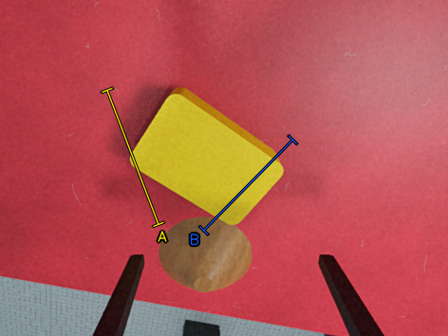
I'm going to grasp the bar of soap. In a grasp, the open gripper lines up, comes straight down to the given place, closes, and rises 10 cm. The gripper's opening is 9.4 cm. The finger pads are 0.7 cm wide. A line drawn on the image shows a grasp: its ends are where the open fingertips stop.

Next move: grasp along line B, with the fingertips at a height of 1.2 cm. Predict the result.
It's held firmly, and lifts cleanly.
